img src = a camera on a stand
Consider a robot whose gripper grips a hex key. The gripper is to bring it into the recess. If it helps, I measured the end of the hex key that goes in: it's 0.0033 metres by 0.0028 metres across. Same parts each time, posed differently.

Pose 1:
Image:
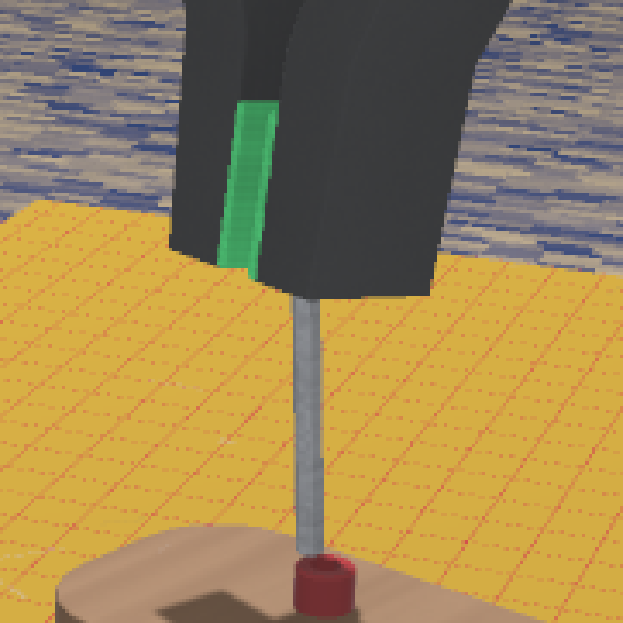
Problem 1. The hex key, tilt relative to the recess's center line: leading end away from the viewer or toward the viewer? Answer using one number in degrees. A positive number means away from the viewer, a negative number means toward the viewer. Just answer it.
-3

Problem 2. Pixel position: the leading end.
[309, 552]

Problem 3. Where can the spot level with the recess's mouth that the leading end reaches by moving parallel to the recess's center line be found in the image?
[309, 559]

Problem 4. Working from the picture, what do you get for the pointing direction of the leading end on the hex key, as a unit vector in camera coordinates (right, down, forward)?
[0.03, 0.96, 0.29]

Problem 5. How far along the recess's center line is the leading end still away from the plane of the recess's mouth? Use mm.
1 mm

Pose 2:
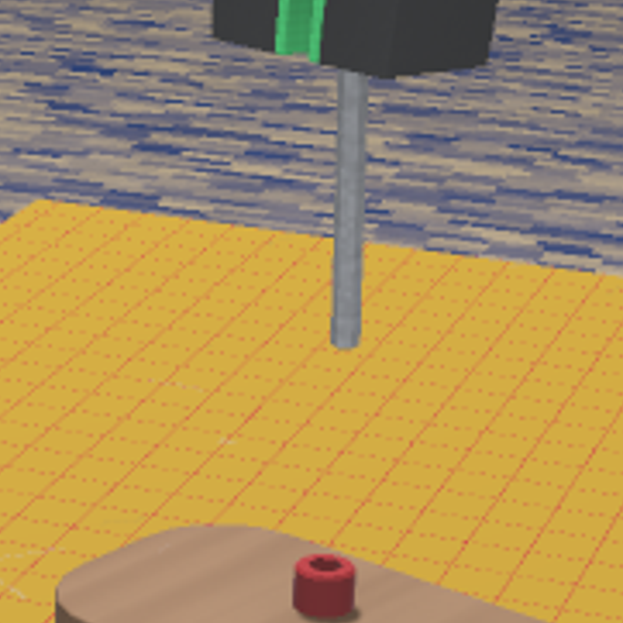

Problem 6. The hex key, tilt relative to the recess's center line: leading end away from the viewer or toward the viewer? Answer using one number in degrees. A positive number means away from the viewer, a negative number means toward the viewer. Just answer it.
-1

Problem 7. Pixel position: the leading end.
[345, 345]

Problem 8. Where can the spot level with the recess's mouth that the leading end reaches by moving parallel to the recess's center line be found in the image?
[333, 568]

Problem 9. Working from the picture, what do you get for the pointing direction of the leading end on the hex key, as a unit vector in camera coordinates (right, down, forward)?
[-0.01, 0.95, 0.32]

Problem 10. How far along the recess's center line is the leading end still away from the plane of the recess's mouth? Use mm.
27 mm

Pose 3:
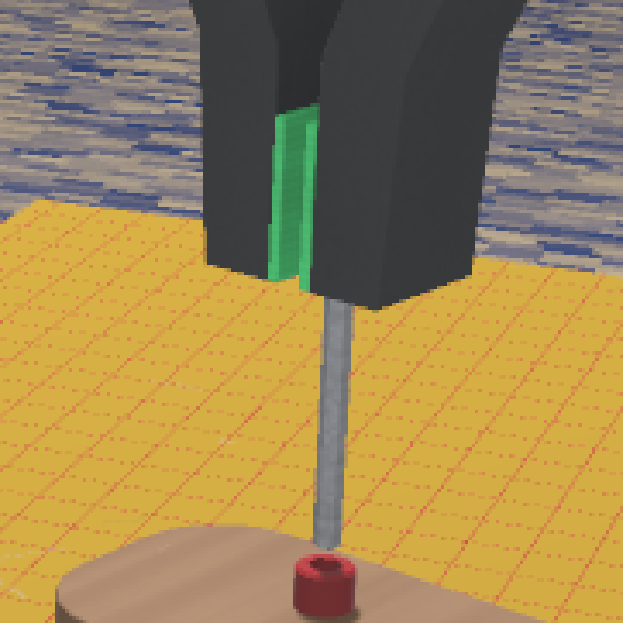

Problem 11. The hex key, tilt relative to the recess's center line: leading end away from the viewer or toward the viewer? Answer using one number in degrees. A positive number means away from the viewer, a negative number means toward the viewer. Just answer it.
0

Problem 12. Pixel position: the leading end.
[326, 545]

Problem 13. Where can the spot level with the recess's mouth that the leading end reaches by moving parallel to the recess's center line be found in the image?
[325, 564]

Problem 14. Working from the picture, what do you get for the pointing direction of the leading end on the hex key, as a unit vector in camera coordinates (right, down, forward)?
[-0.03, 0.94, 0.34]

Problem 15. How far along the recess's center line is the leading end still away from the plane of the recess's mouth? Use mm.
2 mm

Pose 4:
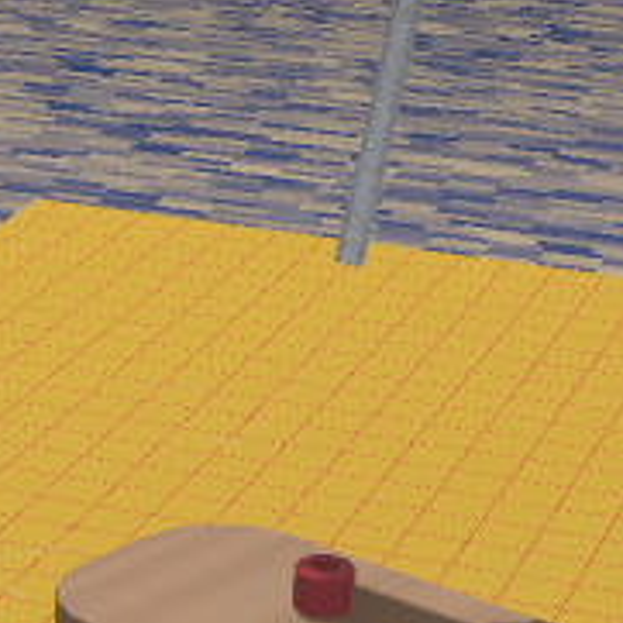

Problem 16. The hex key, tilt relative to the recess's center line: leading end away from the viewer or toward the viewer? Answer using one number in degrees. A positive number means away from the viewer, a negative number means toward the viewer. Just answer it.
-19

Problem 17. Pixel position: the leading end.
[348, 264]

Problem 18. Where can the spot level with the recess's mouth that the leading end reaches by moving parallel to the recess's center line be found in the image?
[332, 567]

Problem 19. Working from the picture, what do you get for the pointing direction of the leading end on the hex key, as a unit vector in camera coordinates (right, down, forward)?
[-0.22, 0.98, 0.02]

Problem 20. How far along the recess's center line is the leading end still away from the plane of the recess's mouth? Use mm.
36 mm

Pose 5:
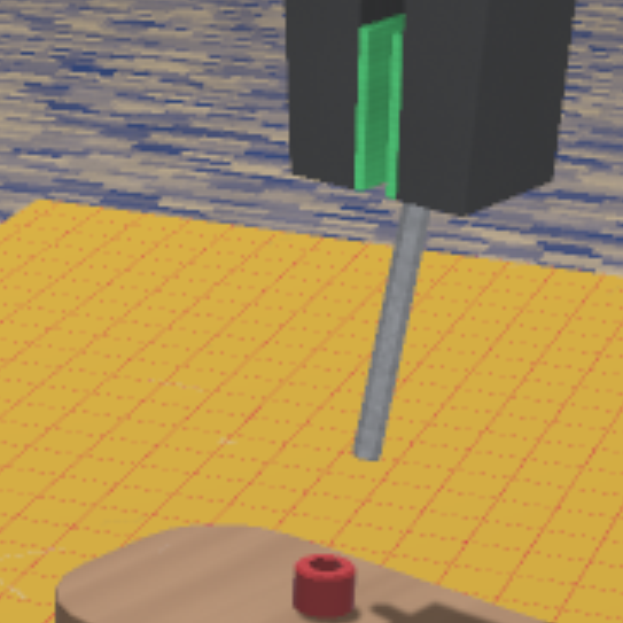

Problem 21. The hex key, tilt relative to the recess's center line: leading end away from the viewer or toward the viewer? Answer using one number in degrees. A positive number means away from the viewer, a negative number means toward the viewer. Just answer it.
-8

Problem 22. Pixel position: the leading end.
[365, 457]

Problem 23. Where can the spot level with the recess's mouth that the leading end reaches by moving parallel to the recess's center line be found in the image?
[360, 543]

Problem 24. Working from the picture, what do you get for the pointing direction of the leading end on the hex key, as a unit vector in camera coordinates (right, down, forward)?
[-0.18, 0.96, 0.21]

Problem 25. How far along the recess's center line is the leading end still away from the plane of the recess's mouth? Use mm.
11 mm

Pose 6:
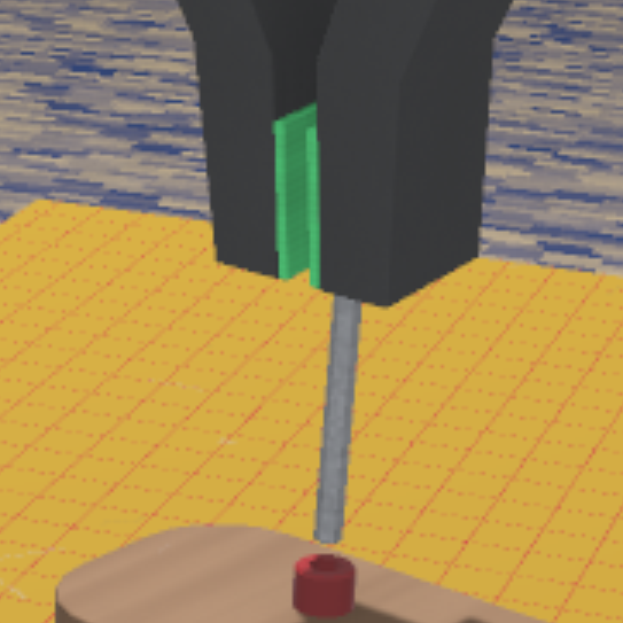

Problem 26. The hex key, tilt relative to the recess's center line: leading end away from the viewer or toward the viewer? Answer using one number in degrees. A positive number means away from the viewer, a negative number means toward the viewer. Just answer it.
-6

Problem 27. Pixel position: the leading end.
[327, 540]

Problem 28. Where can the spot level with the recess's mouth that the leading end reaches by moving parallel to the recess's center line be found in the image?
[326, 553]

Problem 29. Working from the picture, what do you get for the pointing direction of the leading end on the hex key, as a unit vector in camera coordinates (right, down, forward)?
[-0.07, 0.97, 0.24]

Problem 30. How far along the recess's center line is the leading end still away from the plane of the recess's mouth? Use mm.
2 mm

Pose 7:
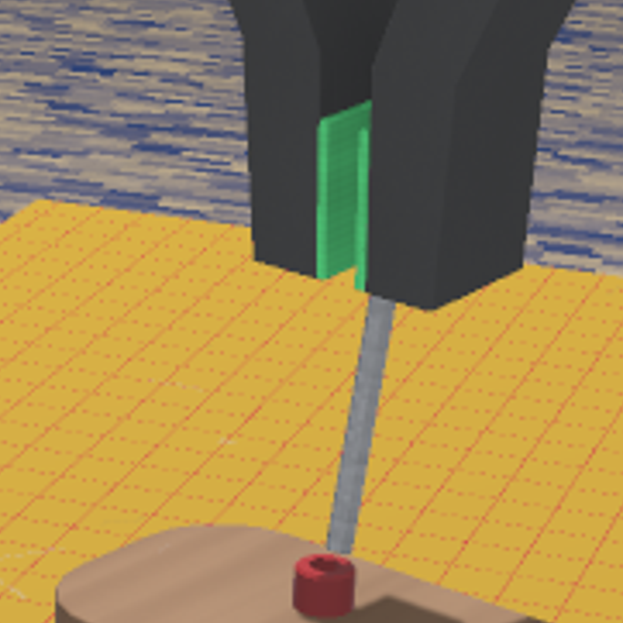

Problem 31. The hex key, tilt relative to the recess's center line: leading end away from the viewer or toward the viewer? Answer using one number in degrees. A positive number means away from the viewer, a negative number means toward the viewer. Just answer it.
-16

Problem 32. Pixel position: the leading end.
[338, 551]

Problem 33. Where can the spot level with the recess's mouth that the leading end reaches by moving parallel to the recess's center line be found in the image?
[337, 567]

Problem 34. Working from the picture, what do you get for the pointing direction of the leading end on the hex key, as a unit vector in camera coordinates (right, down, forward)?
[-0.17, 0.98, 0.08]

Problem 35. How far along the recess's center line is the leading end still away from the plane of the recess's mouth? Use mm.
2 mm

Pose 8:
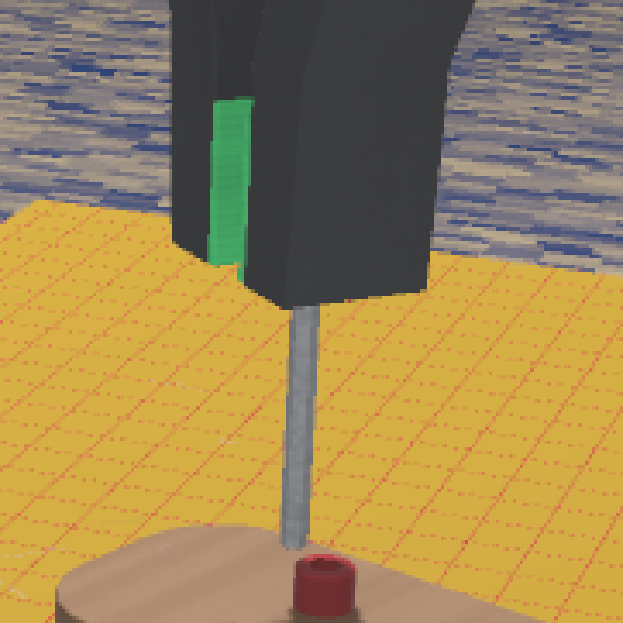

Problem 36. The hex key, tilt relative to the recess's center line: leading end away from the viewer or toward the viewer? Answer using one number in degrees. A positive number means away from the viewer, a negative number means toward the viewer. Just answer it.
0

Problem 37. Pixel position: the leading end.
[293, 545]

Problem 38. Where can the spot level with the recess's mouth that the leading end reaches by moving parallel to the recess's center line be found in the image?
[293, 560]

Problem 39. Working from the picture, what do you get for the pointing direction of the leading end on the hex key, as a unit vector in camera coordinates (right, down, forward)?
[-0.03, 0.94, 0.34]

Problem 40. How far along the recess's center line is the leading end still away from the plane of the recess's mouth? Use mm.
2 mm
